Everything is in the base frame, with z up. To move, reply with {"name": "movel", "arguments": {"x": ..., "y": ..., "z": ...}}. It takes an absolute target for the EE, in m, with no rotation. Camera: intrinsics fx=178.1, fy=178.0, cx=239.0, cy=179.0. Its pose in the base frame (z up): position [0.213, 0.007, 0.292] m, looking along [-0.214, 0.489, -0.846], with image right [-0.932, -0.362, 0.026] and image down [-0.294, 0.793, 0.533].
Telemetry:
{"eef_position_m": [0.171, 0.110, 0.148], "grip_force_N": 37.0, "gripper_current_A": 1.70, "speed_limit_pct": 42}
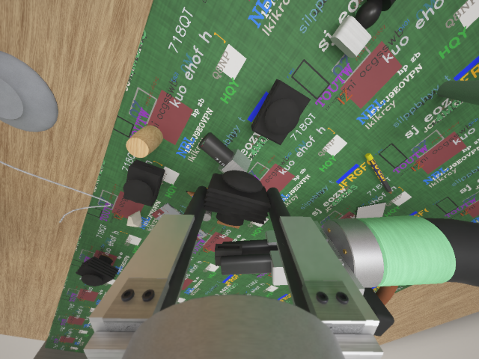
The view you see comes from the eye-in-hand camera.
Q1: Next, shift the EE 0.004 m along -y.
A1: {"name": "movel", "arguments": {"x": 0.171, "y": 0.106, "z": 0.148}}
